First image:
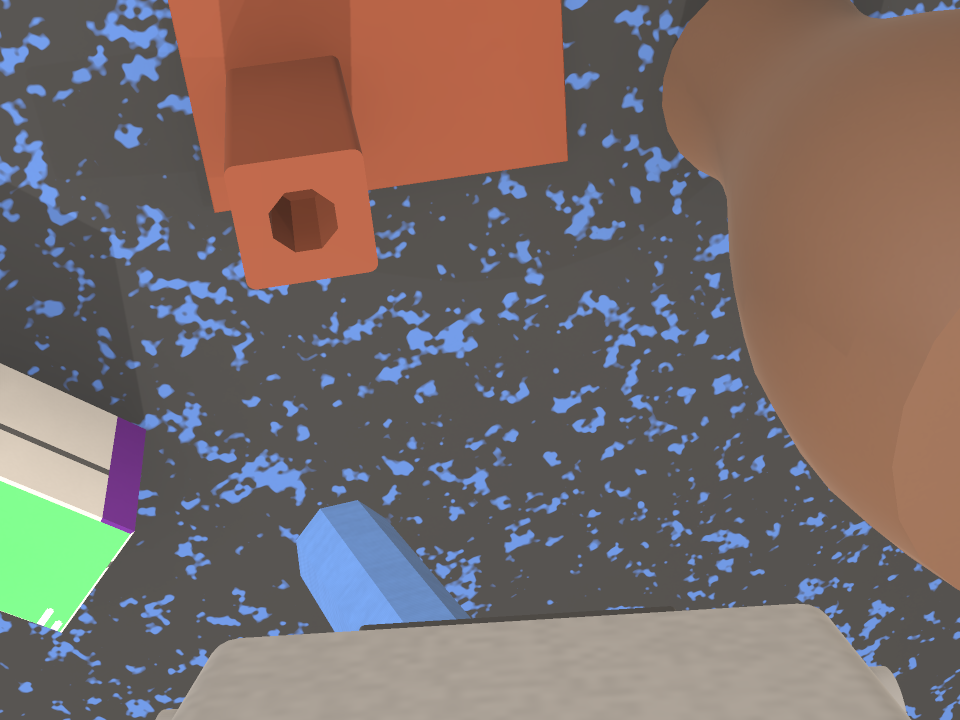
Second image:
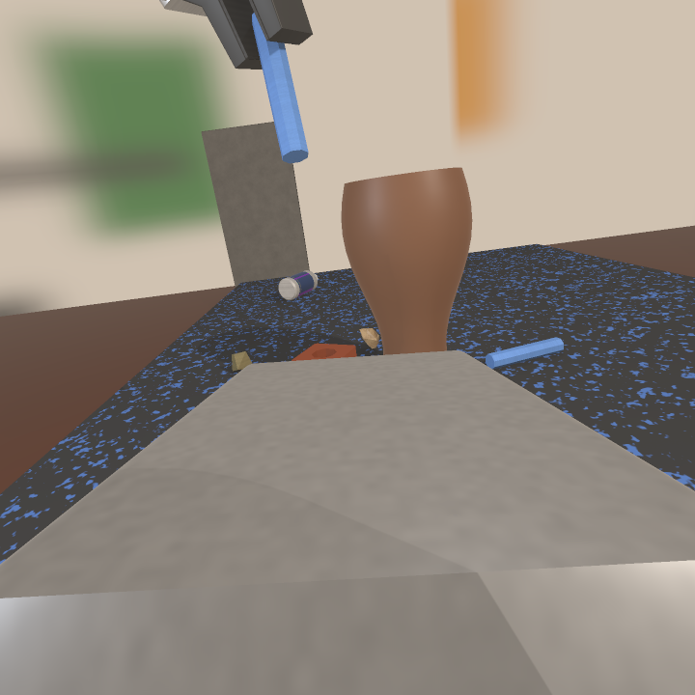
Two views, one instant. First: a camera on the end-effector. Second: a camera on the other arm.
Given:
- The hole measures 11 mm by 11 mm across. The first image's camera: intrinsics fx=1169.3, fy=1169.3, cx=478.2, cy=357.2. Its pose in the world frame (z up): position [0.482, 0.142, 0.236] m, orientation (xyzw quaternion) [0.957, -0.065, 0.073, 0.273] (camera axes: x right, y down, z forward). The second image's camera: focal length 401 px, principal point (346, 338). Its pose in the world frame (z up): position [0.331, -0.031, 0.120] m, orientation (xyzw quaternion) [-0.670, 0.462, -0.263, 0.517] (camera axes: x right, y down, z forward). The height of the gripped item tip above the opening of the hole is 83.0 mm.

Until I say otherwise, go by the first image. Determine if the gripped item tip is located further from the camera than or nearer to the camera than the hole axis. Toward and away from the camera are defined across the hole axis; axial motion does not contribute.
Further
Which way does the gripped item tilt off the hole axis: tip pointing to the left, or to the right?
Left
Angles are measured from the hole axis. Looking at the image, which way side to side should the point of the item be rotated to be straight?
Right
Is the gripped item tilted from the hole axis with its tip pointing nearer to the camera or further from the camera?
Further
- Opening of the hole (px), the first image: (303, 221)
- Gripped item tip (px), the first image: (343, 547)
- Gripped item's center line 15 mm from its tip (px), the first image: (388, 608)
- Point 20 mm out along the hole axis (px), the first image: (310, 275)
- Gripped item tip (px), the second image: (295, 156)
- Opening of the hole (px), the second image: (324, 353)
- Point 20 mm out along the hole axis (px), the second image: (317, 311)
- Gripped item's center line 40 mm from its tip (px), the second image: (273, 57)
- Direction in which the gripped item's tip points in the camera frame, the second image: [0.22, 0.98, 0.00]
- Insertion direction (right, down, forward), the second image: [0.13, 0.94, 0.33]
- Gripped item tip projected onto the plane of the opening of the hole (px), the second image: (325, 353)
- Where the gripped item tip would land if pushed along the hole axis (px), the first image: (304, 225)
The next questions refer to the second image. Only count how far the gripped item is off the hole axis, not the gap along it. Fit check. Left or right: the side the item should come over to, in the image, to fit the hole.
Left
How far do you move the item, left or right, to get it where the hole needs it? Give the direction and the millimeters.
0.7 mm left
